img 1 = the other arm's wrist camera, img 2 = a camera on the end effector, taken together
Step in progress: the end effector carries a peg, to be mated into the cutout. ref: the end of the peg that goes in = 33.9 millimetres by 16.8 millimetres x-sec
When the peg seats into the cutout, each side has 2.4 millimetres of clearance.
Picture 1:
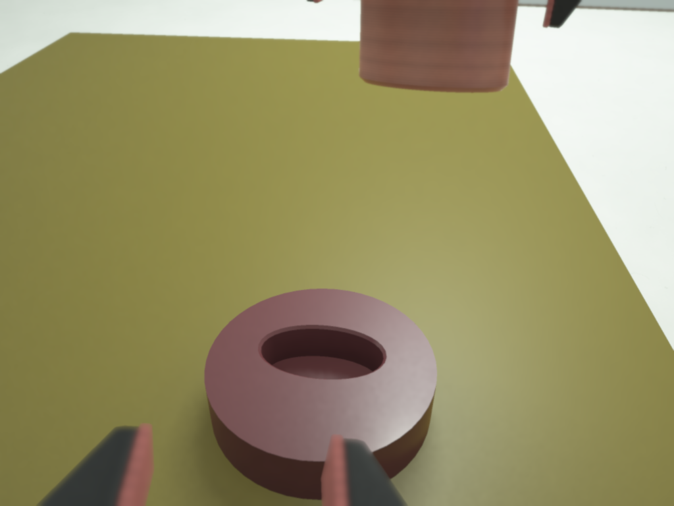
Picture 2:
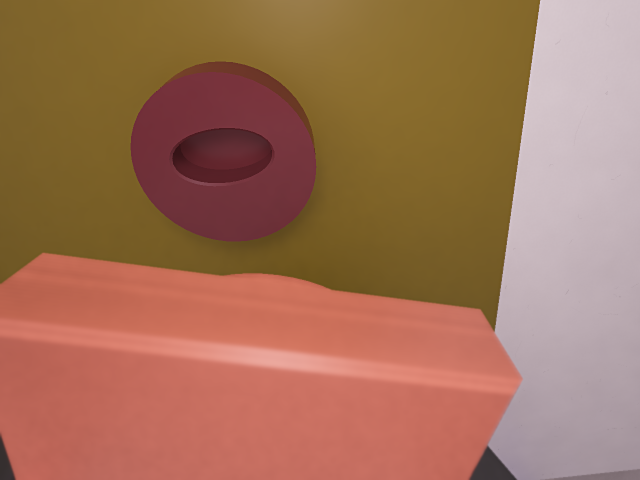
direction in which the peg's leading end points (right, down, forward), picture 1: [0.00, 0.90, 0.44]

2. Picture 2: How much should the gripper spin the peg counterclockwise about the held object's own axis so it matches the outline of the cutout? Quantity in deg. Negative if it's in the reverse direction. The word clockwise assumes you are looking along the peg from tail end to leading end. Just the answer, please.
16

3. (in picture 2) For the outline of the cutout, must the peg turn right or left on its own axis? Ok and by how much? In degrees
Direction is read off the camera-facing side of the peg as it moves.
16° left

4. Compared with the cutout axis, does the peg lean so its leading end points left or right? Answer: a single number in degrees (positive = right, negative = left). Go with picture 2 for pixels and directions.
5

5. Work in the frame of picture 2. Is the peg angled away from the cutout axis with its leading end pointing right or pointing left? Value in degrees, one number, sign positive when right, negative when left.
5
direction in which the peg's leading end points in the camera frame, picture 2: [0.00, -0.45, 0.89]

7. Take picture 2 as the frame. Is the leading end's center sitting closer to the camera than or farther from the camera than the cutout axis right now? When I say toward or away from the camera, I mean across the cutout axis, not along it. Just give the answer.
closer
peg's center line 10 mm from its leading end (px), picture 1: (433, 38)
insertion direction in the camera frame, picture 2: [-0.05, -0.58, 0.81]
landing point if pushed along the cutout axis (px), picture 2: (285, 144)
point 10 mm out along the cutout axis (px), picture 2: (217, 169)
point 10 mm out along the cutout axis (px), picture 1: (321, 326)

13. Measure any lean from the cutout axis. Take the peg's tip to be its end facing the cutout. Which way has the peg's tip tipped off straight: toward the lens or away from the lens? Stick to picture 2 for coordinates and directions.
Away from the lens, by 8°.

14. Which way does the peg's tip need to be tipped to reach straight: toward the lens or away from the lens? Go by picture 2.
Toward the lens, by 8°.
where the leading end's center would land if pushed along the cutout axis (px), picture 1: (401, 354)
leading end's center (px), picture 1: (430, 85)
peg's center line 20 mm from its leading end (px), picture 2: (260, 387)

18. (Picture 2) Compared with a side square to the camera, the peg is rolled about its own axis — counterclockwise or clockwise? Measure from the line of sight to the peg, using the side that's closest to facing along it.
counterclockwise
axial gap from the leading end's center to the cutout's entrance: 84.7 mm
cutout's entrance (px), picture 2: (222, 158)
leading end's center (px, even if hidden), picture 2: (274, 307)
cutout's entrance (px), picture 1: (321, 350)

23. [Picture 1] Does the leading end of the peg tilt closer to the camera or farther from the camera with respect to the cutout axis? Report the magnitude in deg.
9° closer
